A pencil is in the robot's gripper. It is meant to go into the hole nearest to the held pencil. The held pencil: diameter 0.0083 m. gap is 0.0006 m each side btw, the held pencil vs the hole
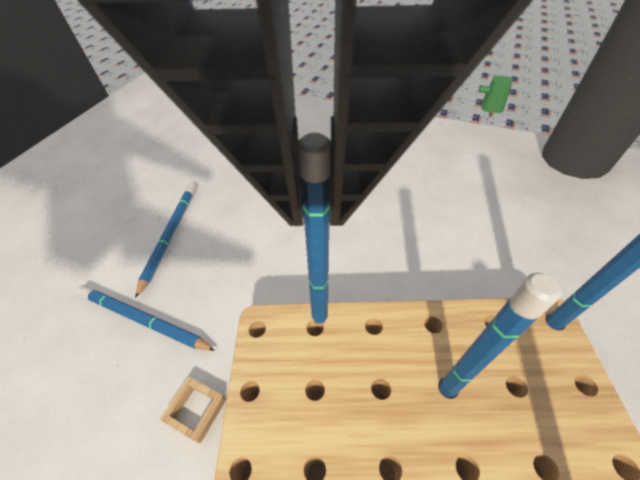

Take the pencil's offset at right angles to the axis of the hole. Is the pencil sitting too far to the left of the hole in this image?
No

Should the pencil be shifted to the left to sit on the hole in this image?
Yes

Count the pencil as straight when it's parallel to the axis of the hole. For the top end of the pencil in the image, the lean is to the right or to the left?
right

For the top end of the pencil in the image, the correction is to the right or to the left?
left
